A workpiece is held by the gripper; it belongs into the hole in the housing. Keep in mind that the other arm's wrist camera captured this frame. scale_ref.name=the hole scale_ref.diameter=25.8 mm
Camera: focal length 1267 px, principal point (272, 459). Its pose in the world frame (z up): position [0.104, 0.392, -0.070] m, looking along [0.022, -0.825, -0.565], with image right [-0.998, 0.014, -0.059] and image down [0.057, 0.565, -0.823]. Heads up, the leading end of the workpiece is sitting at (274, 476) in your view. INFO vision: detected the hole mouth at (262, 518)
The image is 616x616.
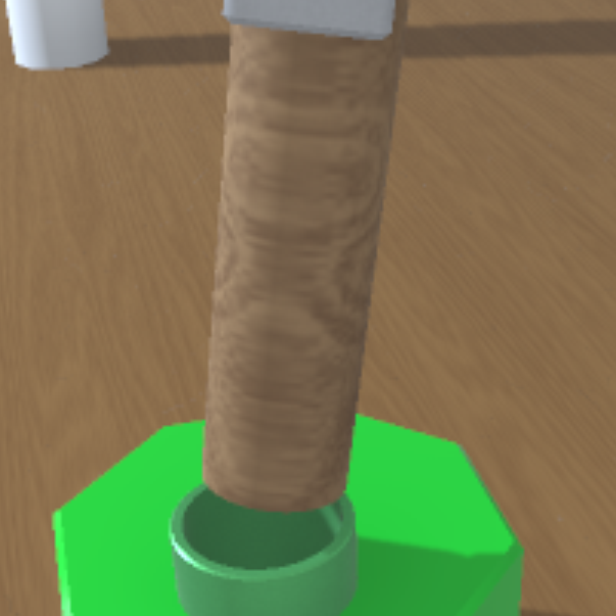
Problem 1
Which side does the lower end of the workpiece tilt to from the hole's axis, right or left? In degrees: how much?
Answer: Left, 9 deg
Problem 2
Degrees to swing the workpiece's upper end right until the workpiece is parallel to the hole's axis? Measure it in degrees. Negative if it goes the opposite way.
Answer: -9
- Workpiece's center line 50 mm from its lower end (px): (305, 166)
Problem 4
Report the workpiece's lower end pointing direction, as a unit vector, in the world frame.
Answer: [0.15, 0.12, -0.98]
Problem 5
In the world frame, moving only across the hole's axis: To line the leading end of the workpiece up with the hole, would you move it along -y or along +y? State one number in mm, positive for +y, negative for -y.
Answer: 4.2
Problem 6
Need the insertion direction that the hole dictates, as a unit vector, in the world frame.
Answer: [0.00, 0.00, -1.00]
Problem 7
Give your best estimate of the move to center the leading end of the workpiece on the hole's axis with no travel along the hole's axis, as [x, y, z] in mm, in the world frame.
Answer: [2.3, 4.2, 0.0]
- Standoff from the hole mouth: 5.1 mm
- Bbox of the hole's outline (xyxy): [182, 471, 342, 569]
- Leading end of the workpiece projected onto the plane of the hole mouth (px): (276, 501)
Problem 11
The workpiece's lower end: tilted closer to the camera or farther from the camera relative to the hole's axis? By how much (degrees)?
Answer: Closer, 7 deg
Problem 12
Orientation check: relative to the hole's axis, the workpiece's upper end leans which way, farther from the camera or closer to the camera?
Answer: Farther
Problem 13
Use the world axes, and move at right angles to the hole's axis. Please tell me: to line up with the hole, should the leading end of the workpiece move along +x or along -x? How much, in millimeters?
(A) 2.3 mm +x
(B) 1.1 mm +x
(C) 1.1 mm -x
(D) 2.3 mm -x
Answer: A
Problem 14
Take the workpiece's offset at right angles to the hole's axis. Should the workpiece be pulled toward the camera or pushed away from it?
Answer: pulled
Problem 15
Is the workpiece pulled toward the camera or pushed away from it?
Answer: pushed
